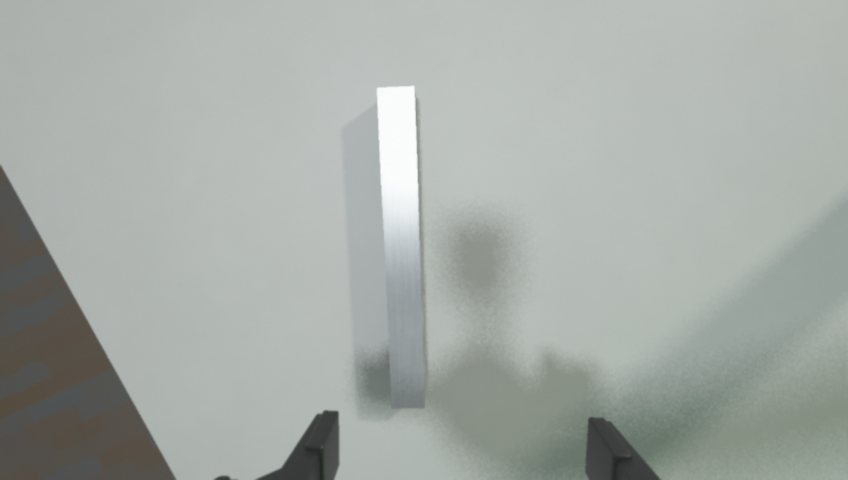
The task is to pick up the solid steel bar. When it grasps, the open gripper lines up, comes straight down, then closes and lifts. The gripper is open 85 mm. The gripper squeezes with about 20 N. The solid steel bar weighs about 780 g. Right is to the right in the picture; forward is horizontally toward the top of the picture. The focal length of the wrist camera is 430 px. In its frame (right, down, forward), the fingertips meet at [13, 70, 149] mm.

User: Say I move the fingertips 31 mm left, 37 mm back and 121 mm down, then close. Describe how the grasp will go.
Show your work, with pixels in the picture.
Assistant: Open fingertips: [335, 382] and [468, 385]
Their height above the table: 12 mm
Way in: clear.
The fingers overlap it by 14 mm from their tips.
Width at the pads: 20 mm
Once gripped, the pads press on it head-on.
Weight: about 780 g
Center of mass: [404, 251], 87 mm horizontally from the middle of where it's gripped
That's more twist than the pads can resist.
Answer: It swings in the fingers, since they grip too far from its center of mass.

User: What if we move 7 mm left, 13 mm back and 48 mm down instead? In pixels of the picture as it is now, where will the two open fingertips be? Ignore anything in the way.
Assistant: [348, 403] and [532, 408]

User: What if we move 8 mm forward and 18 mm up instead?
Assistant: [326, 446] and [607, 454]

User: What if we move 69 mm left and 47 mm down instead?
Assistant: [213, 376] and [397, 380]

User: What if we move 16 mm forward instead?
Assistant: [338, 394] and [588, 400]

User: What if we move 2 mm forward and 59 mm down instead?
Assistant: [366, 362] and [543, 366]
